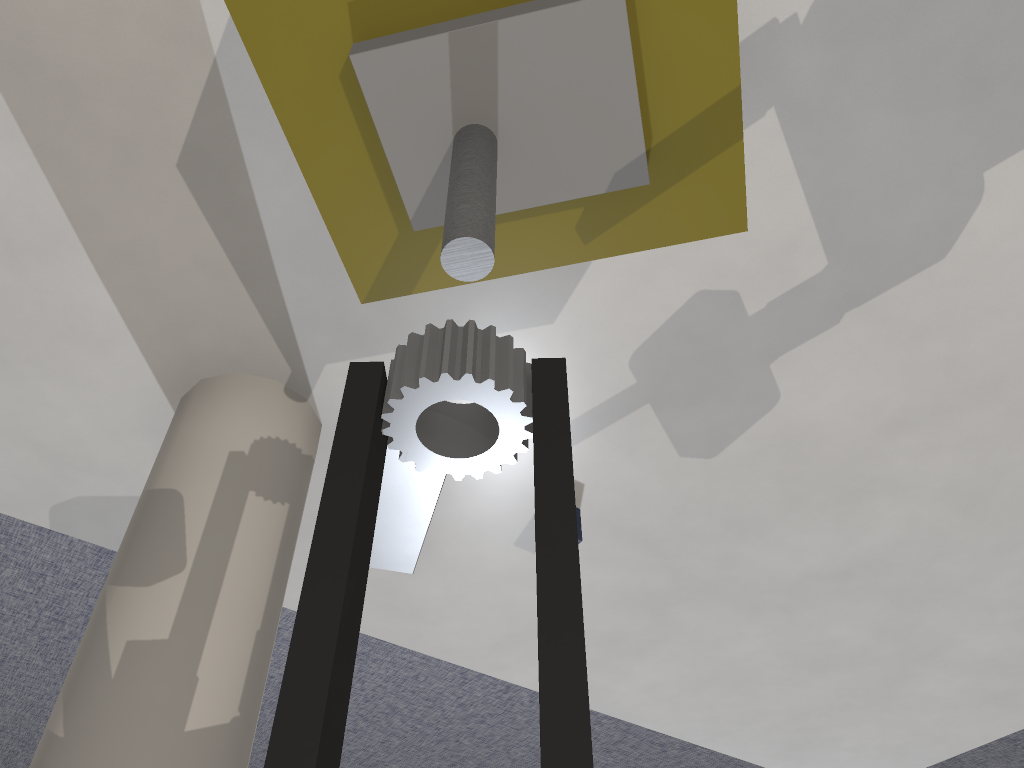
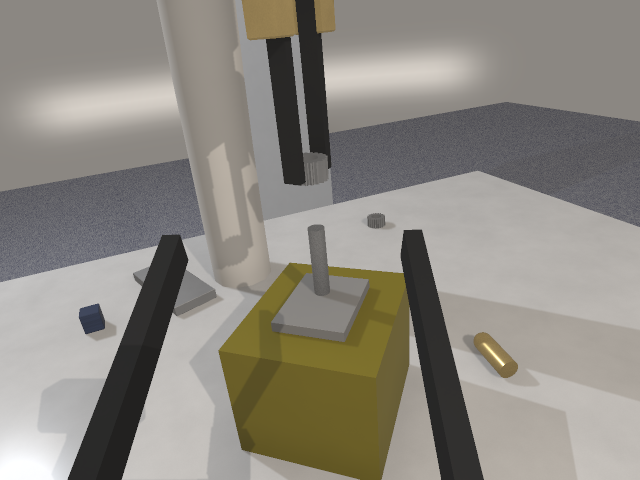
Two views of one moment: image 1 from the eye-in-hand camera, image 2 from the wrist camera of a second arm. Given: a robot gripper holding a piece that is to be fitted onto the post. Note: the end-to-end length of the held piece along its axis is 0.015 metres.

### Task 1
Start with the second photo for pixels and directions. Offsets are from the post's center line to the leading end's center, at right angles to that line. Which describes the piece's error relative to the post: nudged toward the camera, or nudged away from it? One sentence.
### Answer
It's nudged away from the camera.
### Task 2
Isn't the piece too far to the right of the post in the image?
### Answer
No
